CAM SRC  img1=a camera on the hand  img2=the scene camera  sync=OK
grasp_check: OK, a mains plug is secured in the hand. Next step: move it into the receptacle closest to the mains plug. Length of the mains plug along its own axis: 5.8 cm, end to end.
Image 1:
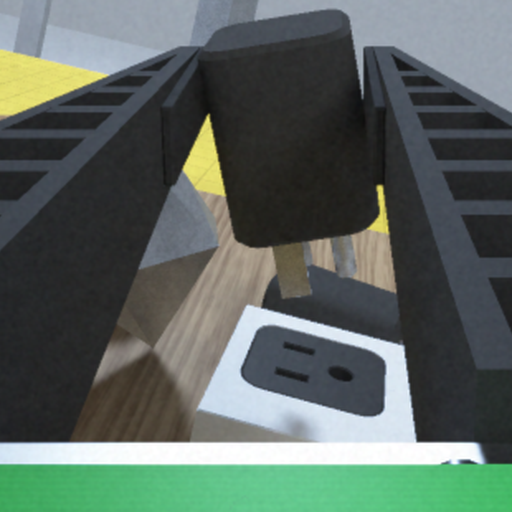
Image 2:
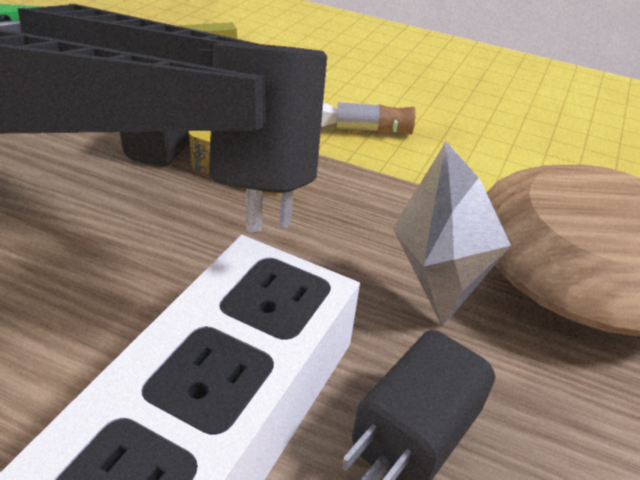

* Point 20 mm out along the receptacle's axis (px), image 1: (335, 286)

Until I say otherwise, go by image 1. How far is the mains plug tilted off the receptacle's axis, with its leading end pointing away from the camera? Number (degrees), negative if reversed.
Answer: 10

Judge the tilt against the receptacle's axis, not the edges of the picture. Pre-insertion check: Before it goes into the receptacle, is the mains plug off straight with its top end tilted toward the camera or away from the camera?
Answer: Its top end is tilted 10° toward the camera.

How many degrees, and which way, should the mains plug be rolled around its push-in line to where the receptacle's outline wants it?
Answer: 5° clockwise.

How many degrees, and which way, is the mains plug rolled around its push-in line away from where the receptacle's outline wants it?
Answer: 5° counterclockwise.
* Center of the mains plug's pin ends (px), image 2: (261, 227)

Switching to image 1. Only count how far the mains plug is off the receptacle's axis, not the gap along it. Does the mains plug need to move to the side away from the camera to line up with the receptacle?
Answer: Yes

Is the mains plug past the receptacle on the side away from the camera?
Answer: No
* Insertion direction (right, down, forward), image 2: [-0.07, 0.76, 0.65]
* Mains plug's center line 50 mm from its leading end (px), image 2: (271, 71)
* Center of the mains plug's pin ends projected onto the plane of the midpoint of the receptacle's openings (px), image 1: (296, 381)
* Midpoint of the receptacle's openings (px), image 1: (316, 366)

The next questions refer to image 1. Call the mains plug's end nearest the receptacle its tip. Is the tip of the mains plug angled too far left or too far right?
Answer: Too far right

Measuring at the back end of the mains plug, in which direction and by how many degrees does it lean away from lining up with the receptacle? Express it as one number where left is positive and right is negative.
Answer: +21°
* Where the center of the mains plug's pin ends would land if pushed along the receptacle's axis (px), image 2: (260, 280)
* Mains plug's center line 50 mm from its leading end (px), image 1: (281, 63)
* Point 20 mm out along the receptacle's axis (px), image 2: (277, 253)
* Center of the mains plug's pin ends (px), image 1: (321, 277)
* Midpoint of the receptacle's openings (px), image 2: (276, 295)

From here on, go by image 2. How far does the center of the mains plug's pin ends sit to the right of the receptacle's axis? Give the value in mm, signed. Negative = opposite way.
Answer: -5.6

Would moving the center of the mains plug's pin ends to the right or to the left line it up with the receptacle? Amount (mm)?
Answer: Right, 5.6 mm
